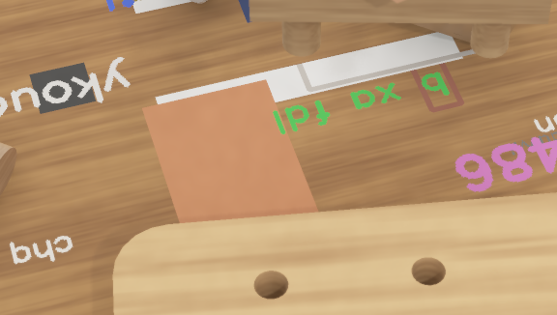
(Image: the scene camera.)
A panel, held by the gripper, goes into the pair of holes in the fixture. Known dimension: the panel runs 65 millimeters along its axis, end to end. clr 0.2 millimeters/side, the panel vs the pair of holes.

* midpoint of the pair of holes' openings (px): [350, 278]
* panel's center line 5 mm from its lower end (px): [396, 25]
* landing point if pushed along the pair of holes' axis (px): [382, 264]
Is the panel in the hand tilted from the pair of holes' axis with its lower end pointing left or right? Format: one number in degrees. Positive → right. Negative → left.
0
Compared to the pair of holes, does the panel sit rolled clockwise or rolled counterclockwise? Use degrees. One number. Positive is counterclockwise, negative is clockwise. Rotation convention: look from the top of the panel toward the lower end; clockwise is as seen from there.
-6
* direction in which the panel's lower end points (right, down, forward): [-0.02, 0.61, 0.79]
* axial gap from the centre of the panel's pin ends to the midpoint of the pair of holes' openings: 66.2 mm
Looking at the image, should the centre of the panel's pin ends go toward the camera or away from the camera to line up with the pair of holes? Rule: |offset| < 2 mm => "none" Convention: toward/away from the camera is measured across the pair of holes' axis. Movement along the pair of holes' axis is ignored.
toward
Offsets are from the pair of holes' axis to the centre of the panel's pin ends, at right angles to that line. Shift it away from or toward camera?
Toward
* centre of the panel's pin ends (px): [395, 45]
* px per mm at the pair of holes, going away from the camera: 4.0
